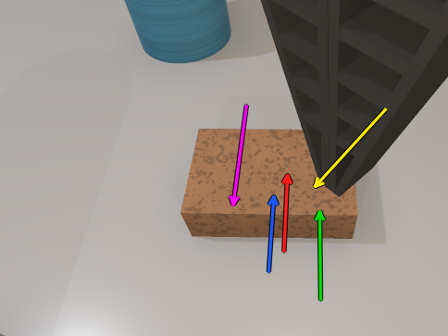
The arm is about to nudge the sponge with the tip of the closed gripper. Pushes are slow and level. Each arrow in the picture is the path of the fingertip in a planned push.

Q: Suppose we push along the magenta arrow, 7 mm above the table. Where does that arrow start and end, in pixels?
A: From [246, 105] to [233, 204]

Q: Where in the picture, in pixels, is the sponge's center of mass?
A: [273, 182]

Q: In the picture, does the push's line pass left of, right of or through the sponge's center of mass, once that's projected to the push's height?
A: Left of it

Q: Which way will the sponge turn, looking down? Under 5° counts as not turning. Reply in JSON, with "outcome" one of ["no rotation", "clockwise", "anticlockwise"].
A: {"outcome": "anticlockwise"}
